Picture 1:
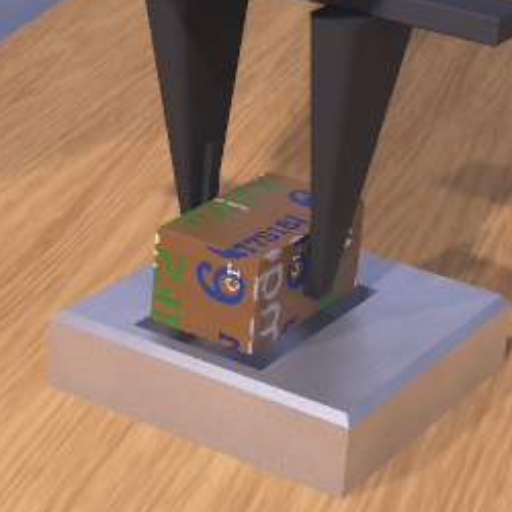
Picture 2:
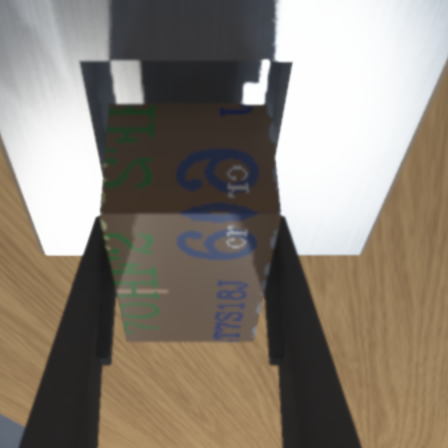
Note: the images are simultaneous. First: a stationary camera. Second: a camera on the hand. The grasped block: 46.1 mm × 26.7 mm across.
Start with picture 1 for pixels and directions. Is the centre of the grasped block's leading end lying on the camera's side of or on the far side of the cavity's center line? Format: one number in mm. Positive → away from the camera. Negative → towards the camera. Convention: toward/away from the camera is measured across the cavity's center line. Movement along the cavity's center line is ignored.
-2.9
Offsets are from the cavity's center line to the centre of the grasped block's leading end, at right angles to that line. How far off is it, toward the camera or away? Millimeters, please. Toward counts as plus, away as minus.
+2.9 mm
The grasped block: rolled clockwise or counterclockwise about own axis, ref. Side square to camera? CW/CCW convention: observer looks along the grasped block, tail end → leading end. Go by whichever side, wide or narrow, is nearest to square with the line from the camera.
clockwise
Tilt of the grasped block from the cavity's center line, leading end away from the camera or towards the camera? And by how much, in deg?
towards, 0.2 degrees
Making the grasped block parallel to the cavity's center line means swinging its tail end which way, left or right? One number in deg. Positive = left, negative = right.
+0.1
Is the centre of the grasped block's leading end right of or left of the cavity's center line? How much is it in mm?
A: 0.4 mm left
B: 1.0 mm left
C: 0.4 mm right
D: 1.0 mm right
B
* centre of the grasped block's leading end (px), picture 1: [256, 303]
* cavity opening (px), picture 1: [260, 307]
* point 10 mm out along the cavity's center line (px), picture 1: [263, 267]
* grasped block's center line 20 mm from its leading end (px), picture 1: [263, 223]
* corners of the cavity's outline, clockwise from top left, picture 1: [133, 324], [260, 251], [379, 290], [260, 370]
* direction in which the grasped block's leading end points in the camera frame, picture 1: [-0.08, 0.94, 0.33]
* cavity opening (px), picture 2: [187, 170]
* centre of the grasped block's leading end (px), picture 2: [190, 189]
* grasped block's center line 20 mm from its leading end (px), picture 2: [190, 277]
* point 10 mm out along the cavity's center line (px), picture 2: [187, 212]
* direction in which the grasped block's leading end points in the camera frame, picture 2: [0.00, -0.85, 0.52]
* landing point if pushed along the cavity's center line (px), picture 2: [190, 180]
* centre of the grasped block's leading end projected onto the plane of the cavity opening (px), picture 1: [255, 312]
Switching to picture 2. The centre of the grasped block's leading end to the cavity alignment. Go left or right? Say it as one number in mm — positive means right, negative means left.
-0.6
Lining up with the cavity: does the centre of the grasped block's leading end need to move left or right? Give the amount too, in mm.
left, 0.6 mm
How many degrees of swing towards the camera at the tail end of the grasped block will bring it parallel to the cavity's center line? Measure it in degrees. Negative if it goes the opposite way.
-0.2
